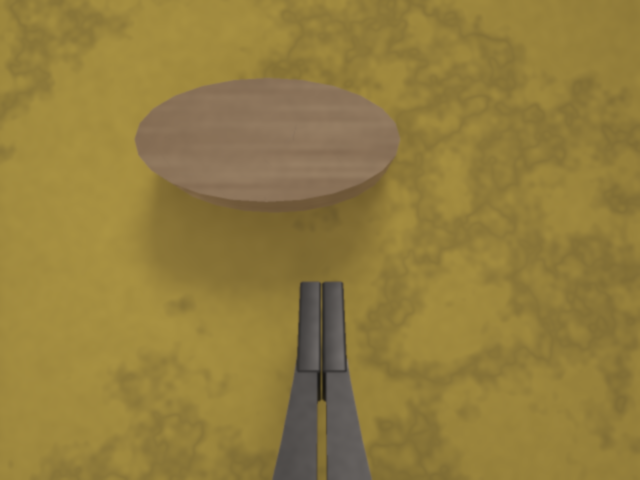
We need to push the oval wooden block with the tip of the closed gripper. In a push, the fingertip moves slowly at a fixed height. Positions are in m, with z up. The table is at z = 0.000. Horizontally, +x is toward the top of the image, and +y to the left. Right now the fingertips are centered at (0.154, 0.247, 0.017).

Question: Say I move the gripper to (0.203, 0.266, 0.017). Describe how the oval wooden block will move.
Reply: It slides along with almost no turn.

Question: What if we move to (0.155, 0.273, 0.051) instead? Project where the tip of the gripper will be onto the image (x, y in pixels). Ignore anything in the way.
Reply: (221, 301)
